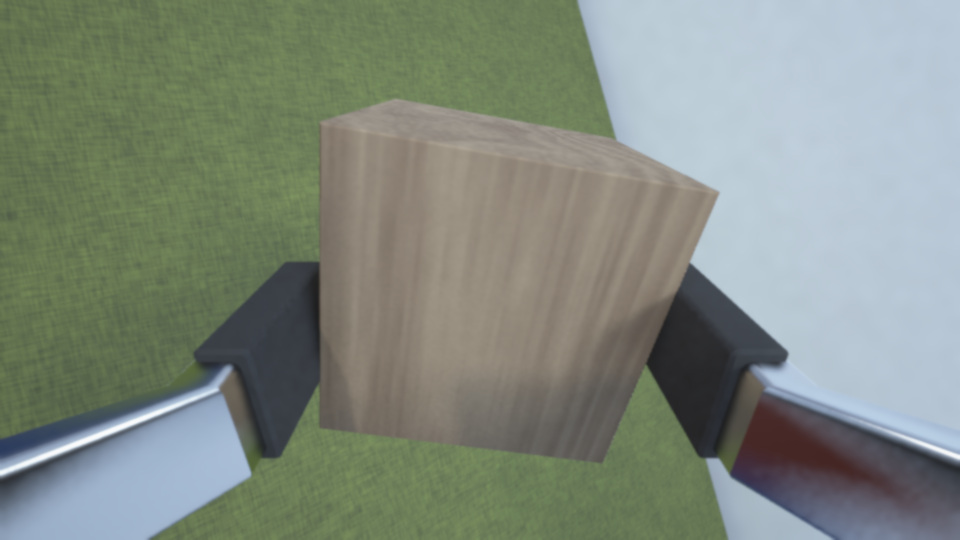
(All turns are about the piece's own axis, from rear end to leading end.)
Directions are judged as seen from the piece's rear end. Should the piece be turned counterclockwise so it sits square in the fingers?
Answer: Yes
